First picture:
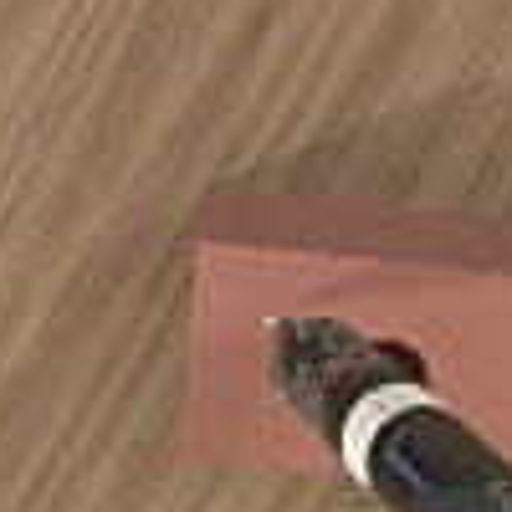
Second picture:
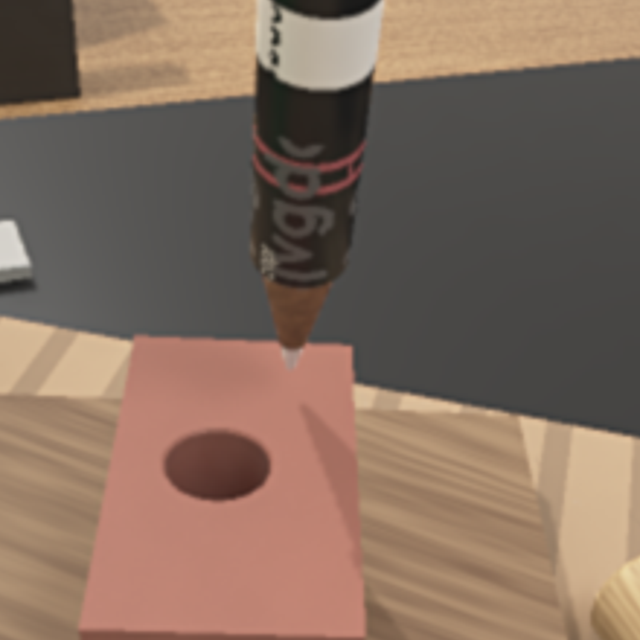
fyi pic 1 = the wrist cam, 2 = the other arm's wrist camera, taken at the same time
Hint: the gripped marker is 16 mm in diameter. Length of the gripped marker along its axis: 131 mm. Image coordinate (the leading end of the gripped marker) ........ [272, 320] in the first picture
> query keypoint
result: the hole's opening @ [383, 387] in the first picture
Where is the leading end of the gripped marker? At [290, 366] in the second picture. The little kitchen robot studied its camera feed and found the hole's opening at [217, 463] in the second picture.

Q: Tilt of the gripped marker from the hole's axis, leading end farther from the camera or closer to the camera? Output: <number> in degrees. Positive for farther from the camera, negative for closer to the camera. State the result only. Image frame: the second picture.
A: 15
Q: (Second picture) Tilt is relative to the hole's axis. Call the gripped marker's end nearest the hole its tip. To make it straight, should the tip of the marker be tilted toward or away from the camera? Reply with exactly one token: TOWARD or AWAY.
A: TOWARD
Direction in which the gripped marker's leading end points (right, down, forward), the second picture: [-0.09, 0.53, 0.84]
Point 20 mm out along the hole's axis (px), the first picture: [392, 421]
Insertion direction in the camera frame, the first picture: [-0.12, -0.36, 0.92]
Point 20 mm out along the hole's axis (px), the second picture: [217, 366]
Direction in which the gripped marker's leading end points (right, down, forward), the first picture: [-0.36, -0.36, 0.86]
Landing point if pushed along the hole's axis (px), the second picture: [289, 388]
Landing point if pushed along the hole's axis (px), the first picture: [272, 313]
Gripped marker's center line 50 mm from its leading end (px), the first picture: [361, 405]
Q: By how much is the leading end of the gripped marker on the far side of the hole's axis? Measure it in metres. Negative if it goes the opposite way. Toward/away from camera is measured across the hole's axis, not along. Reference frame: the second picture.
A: 0.021
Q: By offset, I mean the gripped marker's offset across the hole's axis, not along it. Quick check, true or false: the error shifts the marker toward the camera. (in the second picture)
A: False
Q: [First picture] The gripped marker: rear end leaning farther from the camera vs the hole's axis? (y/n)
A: Yes
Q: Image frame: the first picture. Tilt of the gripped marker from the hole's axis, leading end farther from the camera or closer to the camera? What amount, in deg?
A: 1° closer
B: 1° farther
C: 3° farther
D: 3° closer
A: D
